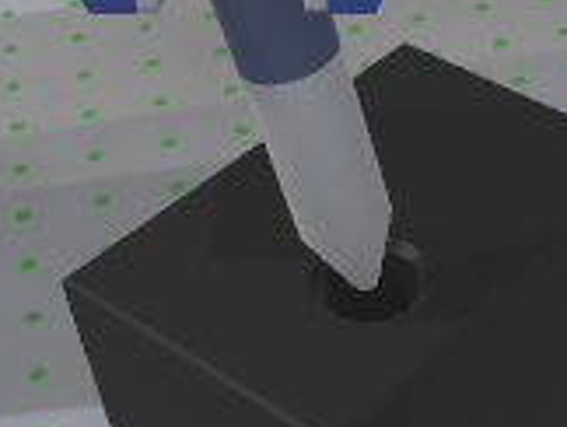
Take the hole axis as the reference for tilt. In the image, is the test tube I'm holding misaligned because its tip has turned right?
Yes
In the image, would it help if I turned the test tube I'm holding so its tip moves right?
No
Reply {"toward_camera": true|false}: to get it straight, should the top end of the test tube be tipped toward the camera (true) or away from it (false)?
{"toward_camera": true}
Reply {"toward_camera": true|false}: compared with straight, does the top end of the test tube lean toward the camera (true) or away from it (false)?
{"toward_camera": false}
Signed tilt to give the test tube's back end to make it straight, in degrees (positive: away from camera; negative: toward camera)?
-2°
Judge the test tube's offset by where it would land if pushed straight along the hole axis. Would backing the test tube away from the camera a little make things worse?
No
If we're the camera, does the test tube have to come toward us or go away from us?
away from us
